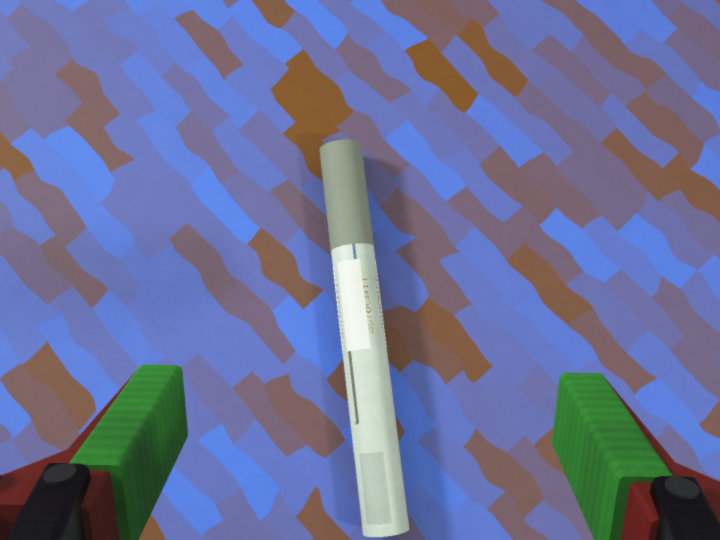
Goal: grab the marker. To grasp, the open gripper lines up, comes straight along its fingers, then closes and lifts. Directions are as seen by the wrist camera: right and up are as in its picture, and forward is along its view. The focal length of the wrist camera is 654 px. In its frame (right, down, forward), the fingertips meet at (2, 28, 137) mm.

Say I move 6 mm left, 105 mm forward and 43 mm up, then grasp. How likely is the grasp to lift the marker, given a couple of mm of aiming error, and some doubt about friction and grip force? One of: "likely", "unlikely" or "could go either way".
likely

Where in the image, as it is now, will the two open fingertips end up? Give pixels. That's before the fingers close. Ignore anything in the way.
(244, 228) and (453, 231)

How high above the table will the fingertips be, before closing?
11 mm
